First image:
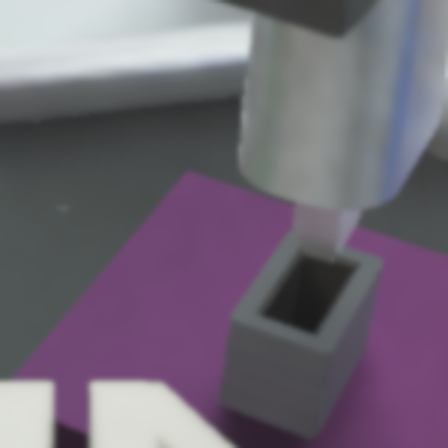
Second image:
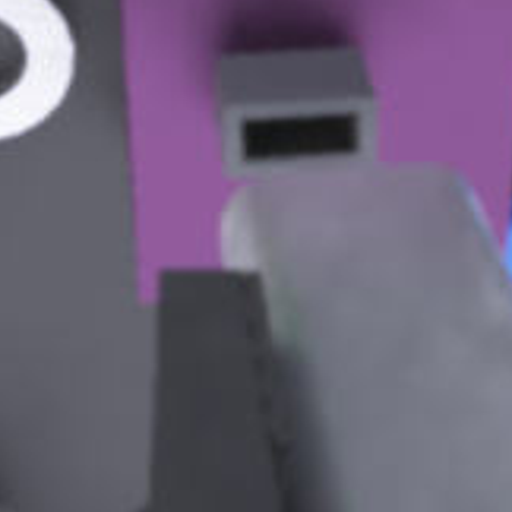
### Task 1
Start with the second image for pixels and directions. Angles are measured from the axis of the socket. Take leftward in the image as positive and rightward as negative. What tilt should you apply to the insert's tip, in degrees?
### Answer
-2°
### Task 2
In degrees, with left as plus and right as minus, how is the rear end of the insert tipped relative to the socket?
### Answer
-2°
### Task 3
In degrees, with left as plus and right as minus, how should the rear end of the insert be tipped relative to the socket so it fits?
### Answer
+2°
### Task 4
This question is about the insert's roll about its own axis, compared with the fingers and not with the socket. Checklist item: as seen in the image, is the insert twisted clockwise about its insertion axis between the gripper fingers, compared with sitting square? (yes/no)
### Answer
No
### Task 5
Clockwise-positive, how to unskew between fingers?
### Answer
+5°
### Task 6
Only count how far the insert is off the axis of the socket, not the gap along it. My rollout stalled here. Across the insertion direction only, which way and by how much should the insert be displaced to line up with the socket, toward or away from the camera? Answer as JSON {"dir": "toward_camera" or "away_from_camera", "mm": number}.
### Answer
{"dir": "toward_camera", "mm": 1.0}
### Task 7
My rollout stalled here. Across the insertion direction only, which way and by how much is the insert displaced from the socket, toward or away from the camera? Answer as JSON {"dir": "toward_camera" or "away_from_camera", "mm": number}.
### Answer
{"dir": "away_from_camera", "mm": 1.0}
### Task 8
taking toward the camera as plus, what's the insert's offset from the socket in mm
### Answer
-1.0 mm
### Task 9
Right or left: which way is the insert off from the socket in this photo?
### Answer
It's off to the right.
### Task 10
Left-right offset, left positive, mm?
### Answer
-1.8 mm
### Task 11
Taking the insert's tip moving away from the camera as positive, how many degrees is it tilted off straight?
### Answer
3°
